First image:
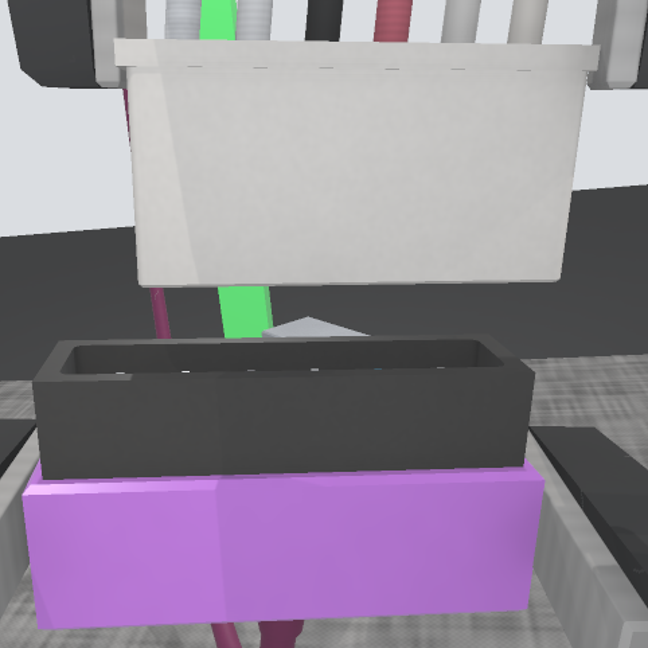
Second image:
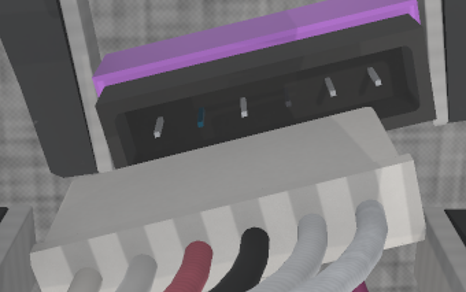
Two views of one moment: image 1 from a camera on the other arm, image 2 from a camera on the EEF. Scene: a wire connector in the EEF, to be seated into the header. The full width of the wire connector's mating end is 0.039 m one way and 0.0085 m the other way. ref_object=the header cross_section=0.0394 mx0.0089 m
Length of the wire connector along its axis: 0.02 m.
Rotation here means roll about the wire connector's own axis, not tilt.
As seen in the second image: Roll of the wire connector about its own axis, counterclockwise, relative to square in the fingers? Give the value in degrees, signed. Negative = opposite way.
15
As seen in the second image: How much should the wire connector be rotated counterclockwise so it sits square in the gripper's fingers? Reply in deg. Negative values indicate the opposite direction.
-15
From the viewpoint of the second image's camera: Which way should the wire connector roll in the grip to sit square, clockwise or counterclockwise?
clockwise
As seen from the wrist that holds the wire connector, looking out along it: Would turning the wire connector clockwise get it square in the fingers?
yes
